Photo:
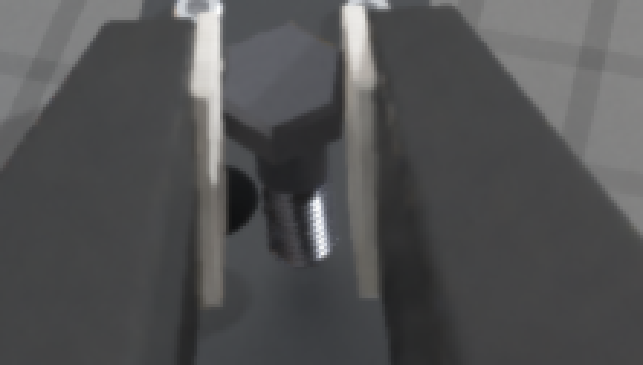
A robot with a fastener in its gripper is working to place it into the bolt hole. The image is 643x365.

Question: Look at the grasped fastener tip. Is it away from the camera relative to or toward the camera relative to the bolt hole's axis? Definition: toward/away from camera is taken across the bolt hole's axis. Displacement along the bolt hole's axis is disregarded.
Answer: Toward
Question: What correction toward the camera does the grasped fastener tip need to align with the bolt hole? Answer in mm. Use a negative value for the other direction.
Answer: -7.5
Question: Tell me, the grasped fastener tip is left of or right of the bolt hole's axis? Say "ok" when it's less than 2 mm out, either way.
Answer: Right
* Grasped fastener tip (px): (303, 237)
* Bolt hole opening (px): (217, 200)
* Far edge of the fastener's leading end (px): (298, 207)
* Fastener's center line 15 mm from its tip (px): (288, 132)
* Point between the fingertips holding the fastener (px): (283, 105)
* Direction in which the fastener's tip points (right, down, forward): [0.03, 0.73, 0.68]
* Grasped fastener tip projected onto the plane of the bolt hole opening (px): (306, 262)
